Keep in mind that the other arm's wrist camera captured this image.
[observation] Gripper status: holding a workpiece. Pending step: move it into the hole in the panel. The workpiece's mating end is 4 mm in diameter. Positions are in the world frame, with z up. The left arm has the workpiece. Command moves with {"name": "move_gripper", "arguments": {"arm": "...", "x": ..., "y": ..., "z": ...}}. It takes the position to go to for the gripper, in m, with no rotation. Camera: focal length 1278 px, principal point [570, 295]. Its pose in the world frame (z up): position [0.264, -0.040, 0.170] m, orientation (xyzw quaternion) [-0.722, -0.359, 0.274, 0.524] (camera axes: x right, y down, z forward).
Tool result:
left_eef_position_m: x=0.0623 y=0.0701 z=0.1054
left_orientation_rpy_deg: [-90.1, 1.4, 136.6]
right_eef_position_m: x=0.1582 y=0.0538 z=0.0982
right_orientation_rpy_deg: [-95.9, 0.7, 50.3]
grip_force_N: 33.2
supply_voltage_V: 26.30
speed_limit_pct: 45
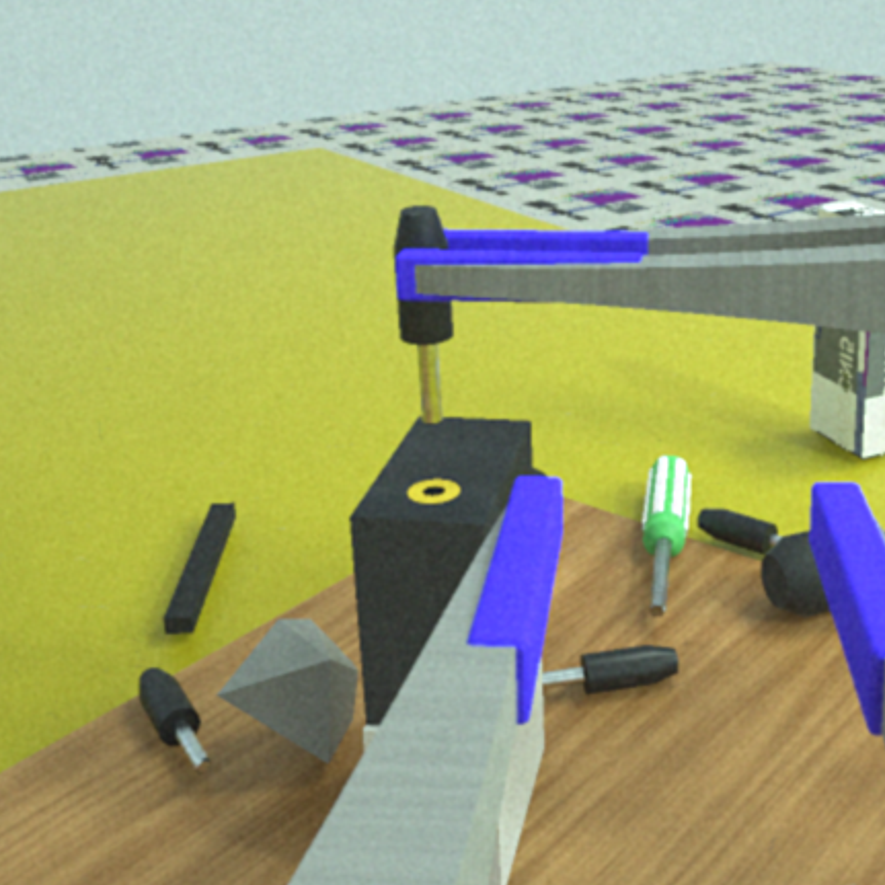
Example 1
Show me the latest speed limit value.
45%
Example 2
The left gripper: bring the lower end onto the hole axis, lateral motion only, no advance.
{"name": "move_gripper", "arguments": {"arm": "left", "x": 0.0639, "y": 0.0686, "z": 0.1054}}
